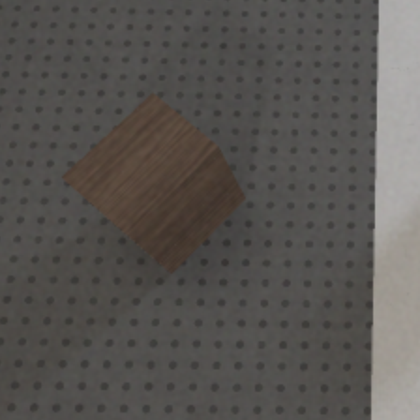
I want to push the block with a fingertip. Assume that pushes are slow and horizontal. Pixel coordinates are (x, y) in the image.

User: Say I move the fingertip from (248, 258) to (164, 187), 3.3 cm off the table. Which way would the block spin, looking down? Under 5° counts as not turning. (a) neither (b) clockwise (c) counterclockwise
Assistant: a
